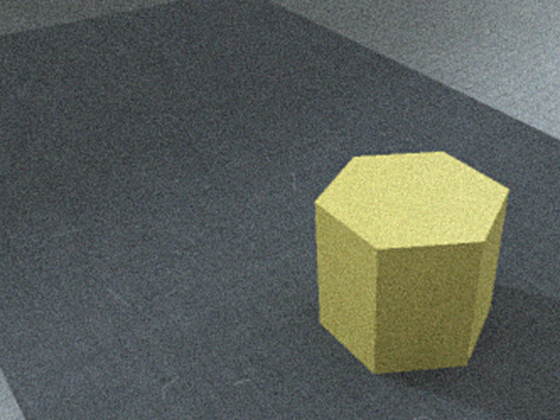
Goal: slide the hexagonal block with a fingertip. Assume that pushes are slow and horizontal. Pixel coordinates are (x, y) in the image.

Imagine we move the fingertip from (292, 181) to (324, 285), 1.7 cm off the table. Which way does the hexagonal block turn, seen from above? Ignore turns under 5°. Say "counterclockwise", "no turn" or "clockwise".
counterclockwise
